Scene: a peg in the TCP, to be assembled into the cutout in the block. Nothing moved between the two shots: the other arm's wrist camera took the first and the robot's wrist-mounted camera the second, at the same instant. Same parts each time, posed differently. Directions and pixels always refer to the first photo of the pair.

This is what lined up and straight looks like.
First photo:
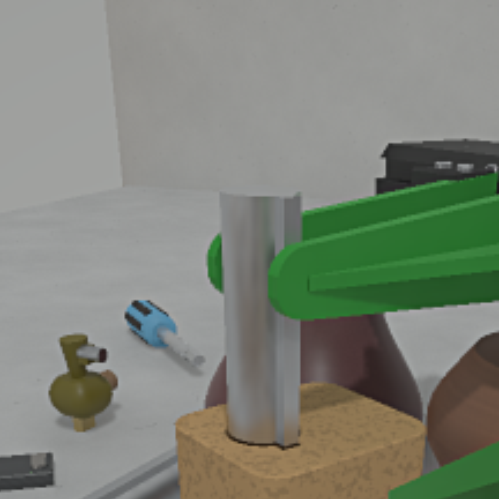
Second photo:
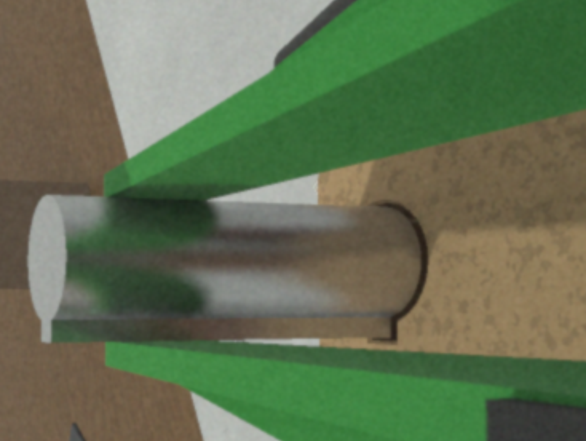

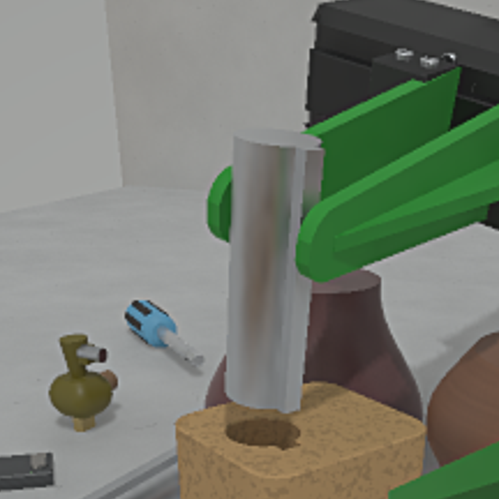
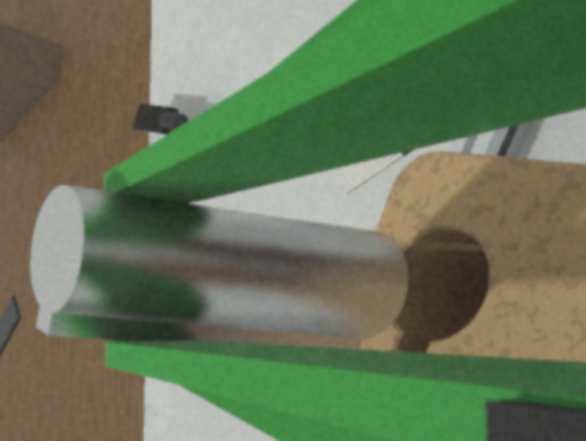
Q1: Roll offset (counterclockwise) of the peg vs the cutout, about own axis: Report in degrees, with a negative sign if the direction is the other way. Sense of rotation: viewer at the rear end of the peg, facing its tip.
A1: 2
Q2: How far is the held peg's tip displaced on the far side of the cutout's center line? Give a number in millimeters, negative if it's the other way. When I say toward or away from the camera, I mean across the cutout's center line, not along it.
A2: -4.0
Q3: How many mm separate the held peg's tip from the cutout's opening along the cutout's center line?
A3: 11.4 mm

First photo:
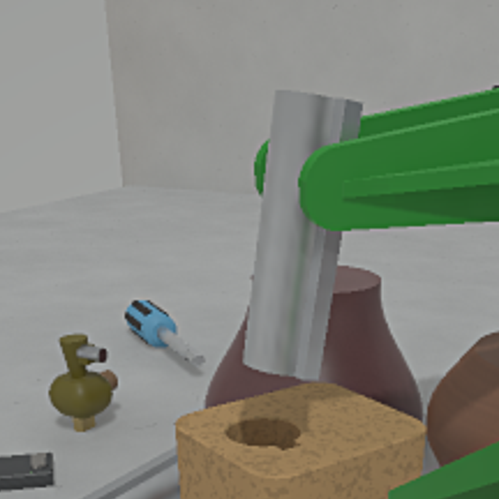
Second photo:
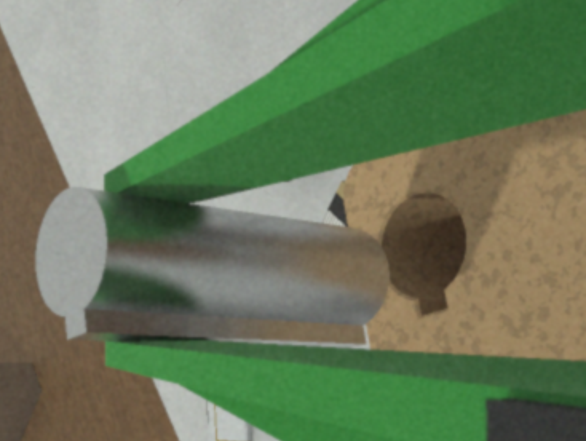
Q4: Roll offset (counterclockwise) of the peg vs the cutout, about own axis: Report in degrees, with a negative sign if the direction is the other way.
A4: 0
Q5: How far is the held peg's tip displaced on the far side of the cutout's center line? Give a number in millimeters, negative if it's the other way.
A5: -5.4
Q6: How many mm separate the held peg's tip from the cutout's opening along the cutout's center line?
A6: 18.2 mm

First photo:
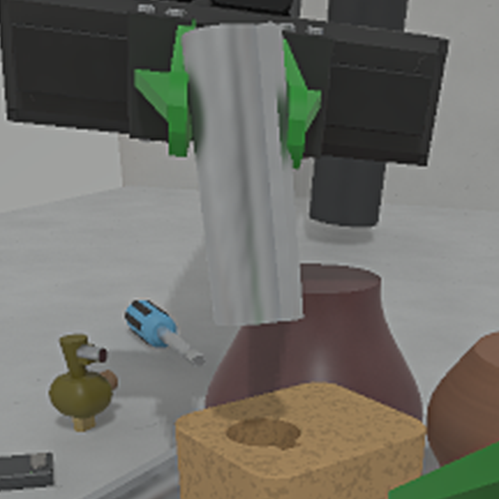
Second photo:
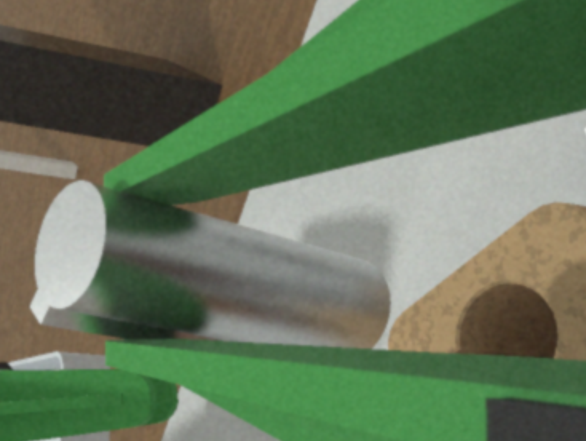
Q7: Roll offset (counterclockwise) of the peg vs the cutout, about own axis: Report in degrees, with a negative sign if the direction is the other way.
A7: 26
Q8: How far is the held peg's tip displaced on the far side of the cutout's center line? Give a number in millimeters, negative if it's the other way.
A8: -5.5
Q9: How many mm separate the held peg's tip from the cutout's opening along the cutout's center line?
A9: 28.8 mm

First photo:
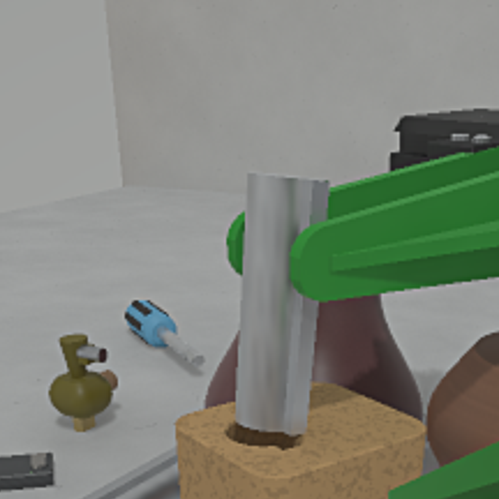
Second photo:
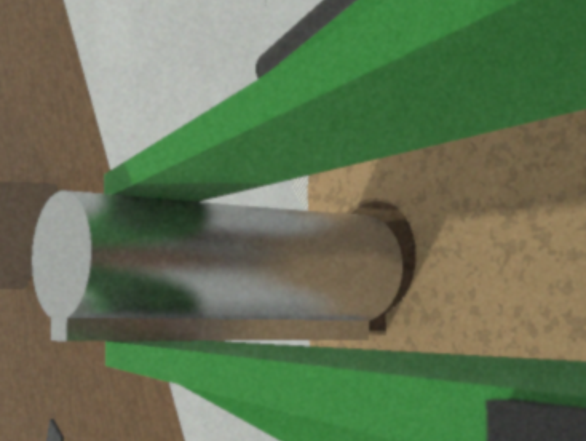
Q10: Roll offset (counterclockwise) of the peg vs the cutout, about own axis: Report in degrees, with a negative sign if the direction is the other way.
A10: 0
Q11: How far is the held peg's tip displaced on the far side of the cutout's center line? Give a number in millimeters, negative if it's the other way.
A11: -1.1
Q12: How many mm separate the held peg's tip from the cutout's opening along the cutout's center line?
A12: 3.1 mm

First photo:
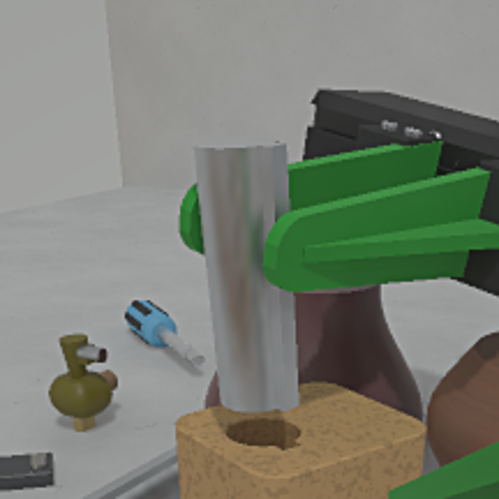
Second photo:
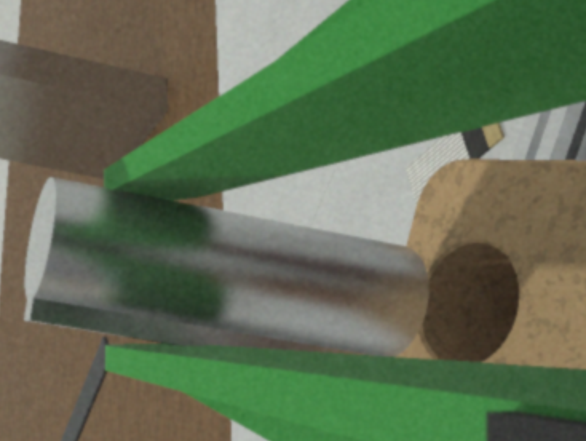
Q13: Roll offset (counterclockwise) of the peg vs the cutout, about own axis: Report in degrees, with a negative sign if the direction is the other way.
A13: 11
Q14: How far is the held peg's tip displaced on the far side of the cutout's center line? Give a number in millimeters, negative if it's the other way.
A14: -3.5
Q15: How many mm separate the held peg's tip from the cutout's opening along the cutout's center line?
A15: 9.9 mm
